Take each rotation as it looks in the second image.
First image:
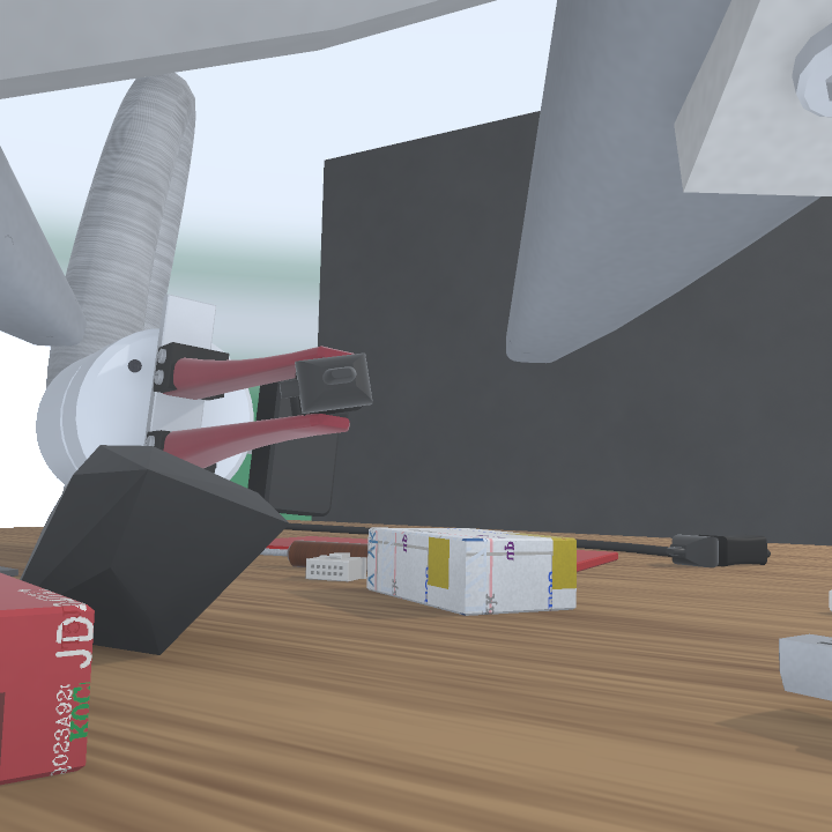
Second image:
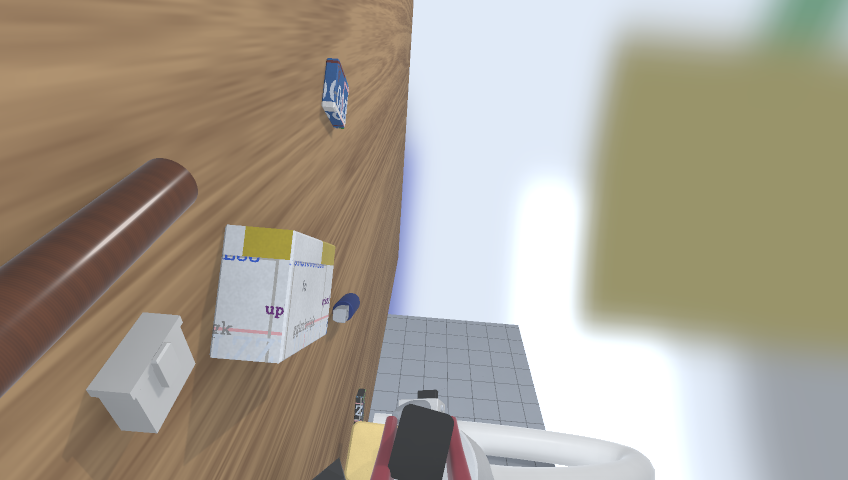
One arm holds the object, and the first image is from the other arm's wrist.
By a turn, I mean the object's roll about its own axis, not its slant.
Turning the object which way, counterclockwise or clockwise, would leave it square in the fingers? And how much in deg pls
14° counterclockwise
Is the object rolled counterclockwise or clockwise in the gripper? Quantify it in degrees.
14° clockwise
